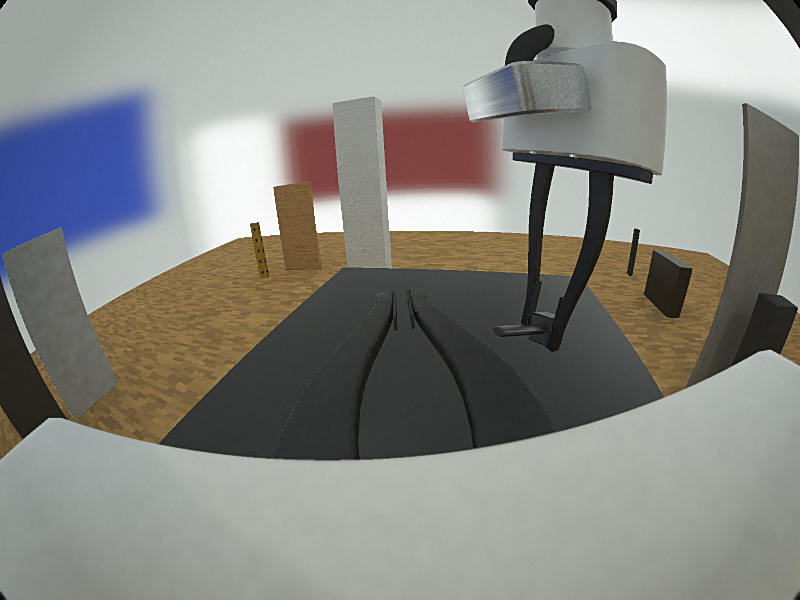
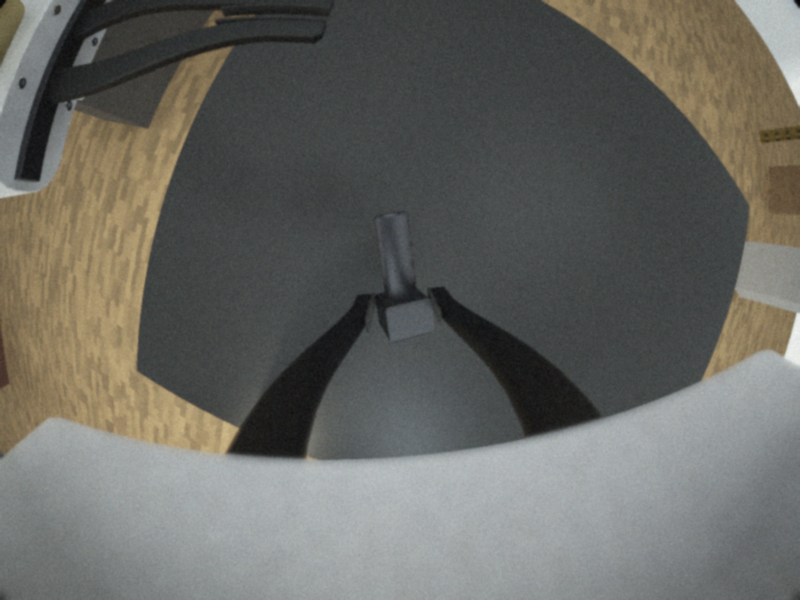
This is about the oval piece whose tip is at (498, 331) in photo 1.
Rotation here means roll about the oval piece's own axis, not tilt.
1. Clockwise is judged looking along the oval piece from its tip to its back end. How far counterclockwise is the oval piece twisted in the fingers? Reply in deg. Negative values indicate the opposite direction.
+15.8

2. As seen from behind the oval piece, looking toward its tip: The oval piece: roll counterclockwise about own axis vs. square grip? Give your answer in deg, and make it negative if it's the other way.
-15.8

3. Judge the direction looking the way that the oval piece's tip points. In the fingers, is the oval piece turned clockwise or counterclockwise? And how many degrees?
clockwise, 15.8°

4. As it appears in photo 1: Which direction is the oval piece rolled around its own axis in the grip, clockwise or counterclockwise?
counterclockwise
